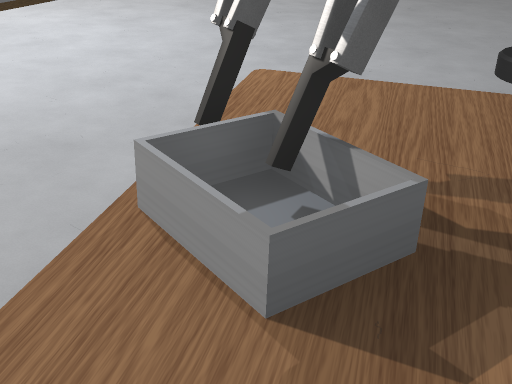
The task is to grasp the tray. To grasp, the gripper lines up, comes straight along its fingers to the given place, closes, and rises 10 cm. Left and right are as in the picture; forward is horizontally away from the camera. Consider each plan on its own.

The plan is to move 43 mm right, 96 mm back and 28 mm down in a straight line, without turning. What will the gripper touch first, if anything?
The tray

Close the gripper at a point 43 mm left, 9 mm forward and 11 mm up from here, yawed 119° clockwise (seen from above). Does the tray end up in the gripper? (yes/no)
no

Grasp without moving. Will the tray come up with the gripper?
Yes.
